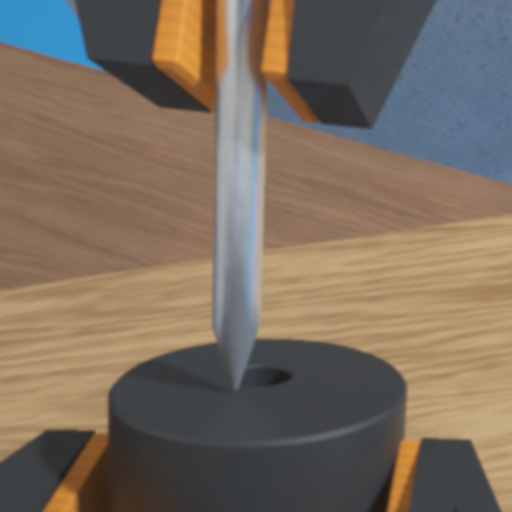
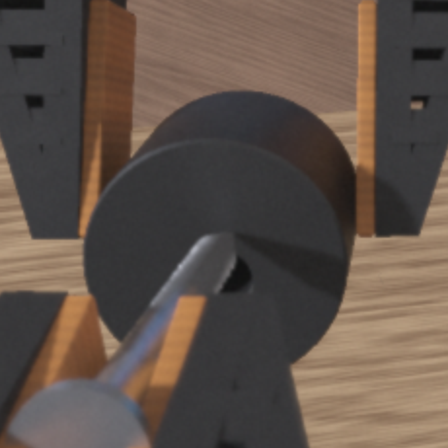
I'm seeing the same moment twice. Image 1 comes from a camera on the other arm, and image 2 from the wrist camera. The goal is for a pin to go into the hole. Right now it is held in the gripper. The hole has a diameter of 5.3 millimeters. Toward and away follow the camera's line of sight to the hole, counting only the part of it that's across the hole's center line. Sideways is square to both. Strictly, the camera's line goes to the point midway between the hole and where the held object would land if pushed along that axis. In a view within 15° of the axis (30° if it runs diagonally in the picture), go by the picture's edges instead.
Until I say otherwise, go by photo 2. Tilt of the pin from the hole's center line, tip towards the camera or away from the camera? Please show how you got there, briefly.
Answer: Tip at (229, 234)
30 mm back along its center line: (122, 390)
If it were straight, that would be at (136, 429)
The difference has a component of 29.3 px towards the camera
At about 13.96 px/mm, that's 29.3 / 13.96 = 2.1 mm
Its back end leans asin(2.1 / 30) = 4° that way, so its tip points away from the camera
So: Away
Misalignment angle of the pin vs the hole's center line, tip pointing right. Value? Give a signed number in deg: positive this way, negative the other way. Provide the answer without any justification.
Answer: 3
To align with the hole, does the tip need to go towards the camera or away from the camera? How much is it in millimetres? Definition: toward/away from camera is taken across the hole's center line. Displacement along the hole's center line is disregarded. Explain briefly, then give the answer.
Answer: Photo 2: tip at (229, 234), hole at (223, 279)
Photo 1: tip at (234, 388), hole at (261, 374)
Let g be the gap along the axis, d the offset away from photo 2's camera, and s the offset to the right in photo 2
s ≈ -1.3 mm
In photo 2 it looks -3.9 mm out along the axis: 0.48 g + 0.88 d + 0.01 s = -3.9
In photo 1 it looks -1.0 mm out along the axis: 0.94 g + 0.26 d + 0.23 s = -1.0
Solving: g = 0.6 mm, d = -4.7 mm
So: Away, 4.7 mm
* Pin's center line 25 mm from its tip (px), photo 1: (241, 87)
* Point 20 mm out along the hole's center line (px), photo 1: (267, 152)
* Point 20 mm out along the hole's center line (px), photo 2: (169, 402)
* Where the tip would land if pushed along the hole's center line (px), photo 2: (230, 231)
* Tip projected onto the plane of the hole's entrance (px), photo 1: (234, 394)
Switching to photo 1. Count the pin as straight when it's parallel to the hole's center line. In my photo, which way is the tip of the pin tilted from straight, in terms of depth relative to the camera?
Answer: Away from the camera
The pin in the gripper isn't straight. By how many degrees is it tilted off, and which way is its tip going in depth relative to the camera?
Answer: 5°, tip away from the camera
